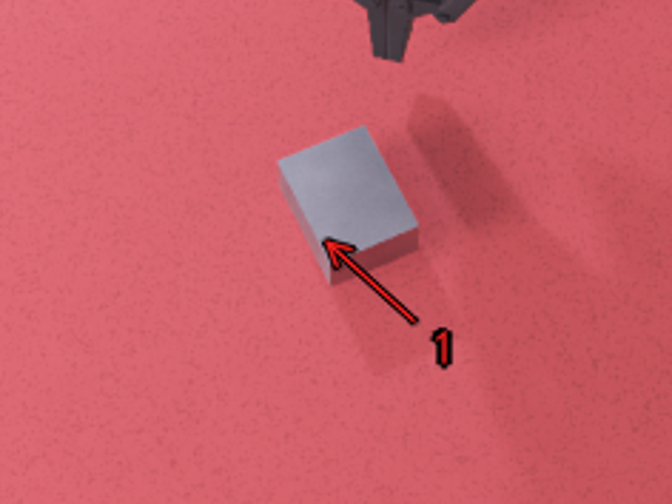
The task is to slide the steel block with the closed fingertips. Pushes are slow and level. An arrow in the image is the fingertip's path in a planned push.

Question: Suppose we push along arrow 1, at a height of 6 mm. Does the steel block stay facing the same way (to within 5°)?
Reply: No
